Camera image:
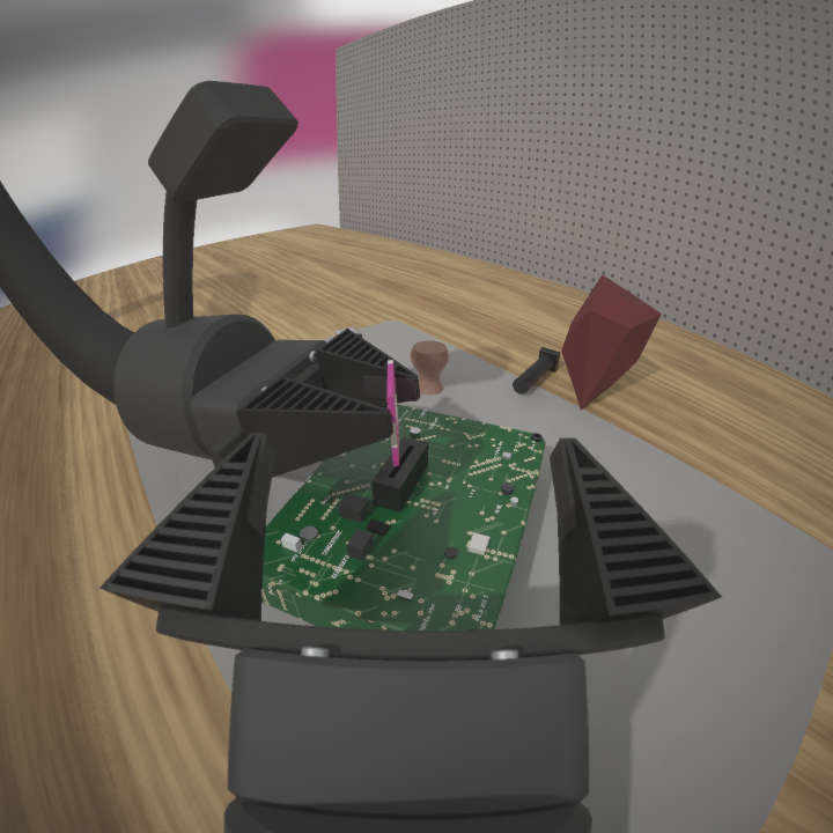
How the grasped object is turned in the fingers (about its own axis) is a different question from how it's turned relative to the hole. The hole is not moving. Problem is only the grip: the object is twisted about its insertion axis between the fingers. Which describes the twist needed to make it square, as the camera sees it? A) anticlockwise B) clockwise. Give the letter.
B
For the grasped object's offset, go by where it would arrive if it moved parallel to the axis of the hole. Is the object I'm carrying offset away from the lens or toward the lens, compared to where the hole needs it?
It's offset toward the lens.
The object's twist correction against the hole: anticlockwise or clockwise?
The twist correction is clockwise.
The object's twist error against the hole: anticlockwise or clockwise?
The twist error is anticlockwise.
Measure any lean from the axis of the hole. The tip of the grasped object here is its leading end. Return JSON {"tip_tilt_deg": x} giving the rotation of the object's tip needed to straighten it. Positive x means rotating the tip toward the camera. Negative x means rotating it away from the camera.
{"tip_tilt_deg": 4.5}
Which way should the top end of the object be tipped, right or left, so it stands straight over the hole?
It should be tipped right.
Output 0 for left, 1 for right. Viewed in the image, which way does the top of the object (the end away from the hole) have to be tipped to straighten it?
1
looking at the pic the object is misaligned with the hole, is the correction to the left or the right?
to the right
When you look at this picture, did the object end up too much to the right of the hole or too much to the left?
left
